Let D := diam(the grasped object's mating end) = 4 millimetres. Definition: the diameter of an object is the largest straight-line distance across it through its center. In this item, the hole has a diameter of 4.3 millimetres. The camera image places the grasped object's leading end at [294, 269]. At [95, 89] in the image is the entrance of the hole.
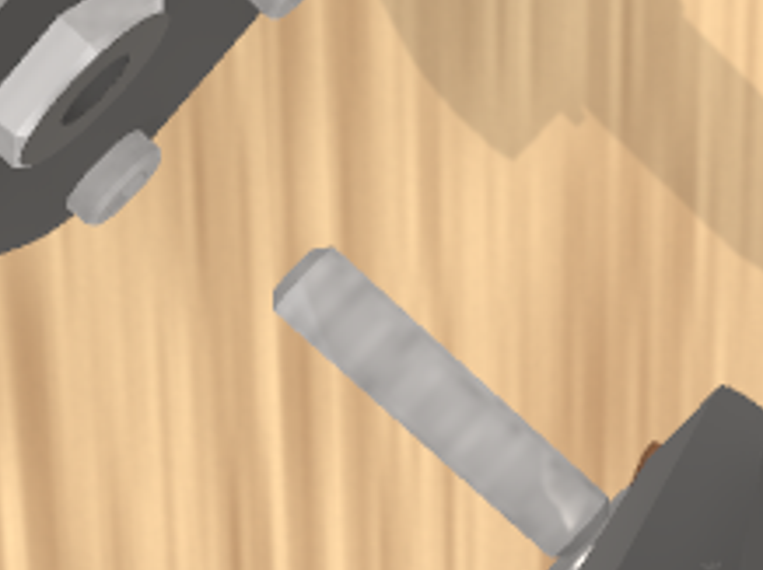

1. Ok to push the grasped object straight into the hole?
Yes. It's lined up and straight, so push it straight in.
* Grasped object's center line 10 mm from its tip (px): [460, 420]
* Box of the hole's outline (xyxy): [60, 53, 129, 124]
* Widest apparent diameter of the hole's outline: 96 px
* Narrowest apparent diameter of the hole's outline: 20 px
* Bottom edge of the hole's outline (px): [61, 124]
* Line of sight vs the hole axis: 79°
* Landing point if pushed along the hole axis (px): [93, 91]
